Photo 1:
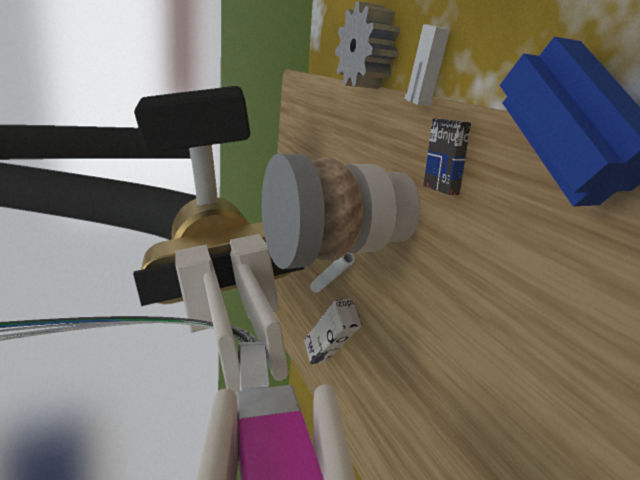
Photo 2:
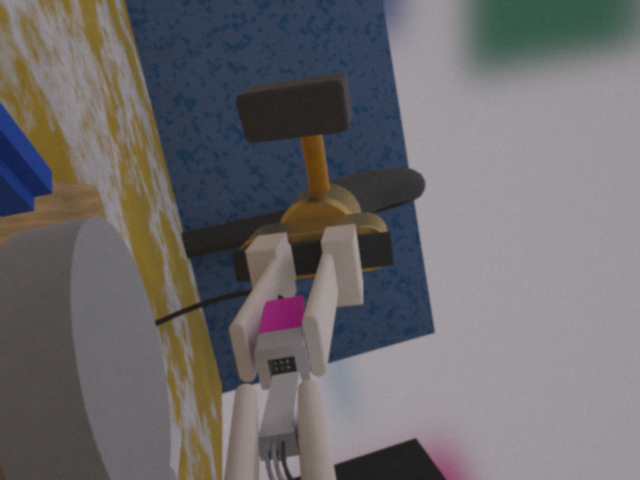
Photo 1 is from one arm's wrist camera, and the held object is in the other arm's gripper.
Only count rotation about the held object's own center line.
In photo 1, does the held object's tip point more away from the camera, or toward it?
toward
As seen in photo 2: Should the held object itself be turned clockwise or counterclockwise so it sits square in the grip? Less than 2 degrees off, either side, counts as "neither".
clockwise
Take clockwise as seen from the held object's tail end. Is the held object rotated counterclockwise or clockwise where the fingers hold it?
counterclockwise
